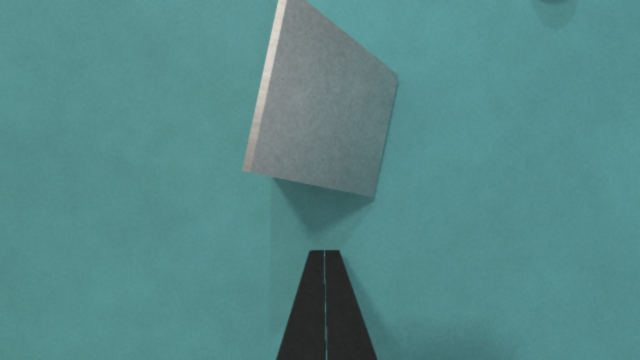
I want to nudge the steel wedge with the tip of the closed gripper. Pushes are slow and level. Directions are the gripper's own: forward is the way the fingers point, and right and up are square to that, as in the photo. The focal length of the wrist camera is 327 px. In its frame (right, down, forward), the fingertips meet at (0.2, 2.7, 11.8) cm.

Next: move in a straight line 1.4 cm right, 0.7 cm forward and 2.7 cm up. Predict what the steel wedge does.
It slides, and turns counterclockwise by about 15° (seen from above).
